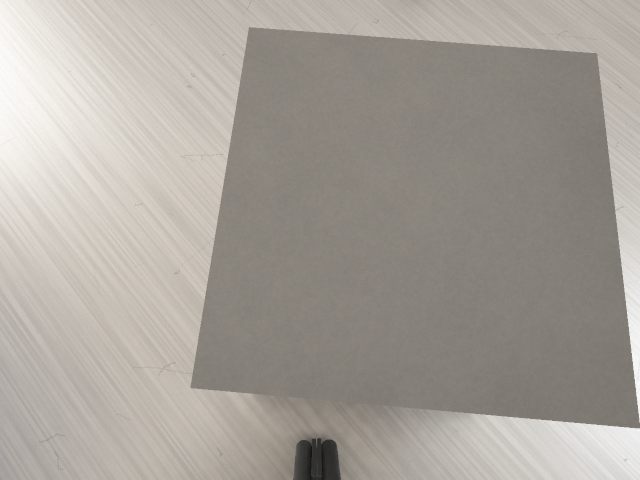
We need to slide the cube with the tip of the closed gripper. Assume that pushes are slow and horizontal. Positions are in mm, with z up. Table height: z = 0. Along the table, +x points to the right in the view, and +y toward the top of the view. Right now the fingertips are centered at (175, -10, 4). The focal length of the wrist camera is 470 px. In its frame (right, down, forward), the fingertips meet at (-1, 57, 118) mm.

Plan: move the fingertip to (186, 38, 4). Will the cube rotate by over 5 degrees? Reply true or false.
true
